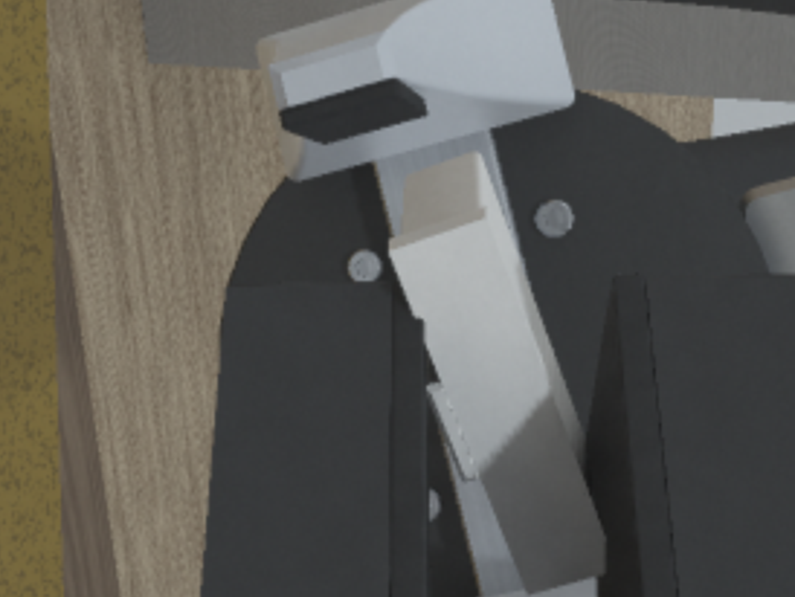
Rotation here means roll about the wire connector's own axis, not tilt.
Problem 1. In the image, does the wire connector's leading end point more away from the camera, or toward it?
away
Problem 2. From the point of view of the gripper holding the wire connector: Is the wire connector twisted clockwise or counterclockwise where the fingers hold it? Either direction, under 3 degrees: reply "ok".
counterclockwise
